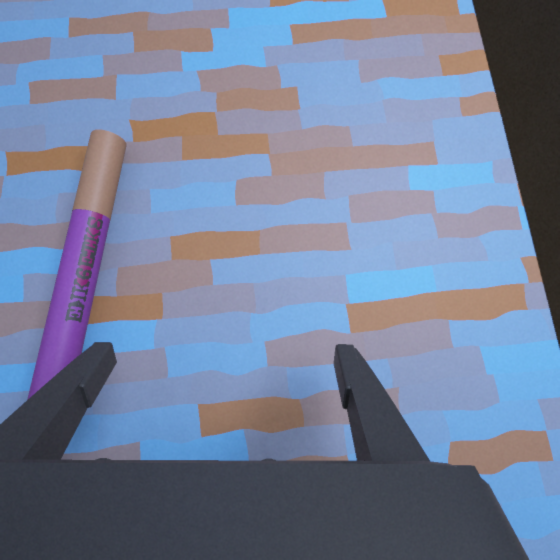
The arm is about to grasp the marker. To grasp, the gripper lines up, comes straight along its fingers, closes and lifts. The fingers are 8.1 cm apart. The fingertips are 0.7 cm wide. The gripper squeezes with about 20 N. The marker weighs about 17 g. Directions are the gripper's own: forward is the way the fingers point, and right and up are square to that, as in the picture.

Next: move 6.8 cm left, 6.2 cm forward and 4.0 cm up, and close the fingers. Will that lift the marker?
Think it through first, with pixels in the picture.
Open fingertips: (2, 196) and (178, 199)
Their height above the table: 1.0 cm
Way in: clear.
The fingers overlap it by 1.0 cm from their tips.
Width at the pads: 1.5 cm
Once gripped, the pads press on it about 5° from head-on.
Weight: about 17 g
Center of mass: (77, 277)
The pads can hold that.
Answer: Yes.

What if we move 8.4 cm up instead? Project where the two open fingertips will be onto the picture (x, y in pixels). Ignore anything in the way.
(50, 96) and (363, 102)

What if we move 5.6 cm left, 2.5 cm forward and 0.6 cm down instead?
(12, 324) and (198, 326)

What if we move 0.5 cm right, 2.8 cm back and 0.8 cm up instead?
(91, 393) and (367, 395)

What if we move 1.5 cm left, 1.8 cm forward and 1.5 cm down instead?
(103, 351) and (290, 353)

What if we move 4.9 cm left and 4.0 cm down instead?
(14, 425) and (209, 426)

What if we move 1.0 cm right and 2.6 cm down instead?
(153, 402) and (353, 403)

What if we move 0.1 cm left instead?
(112, 352) and (331, 354)
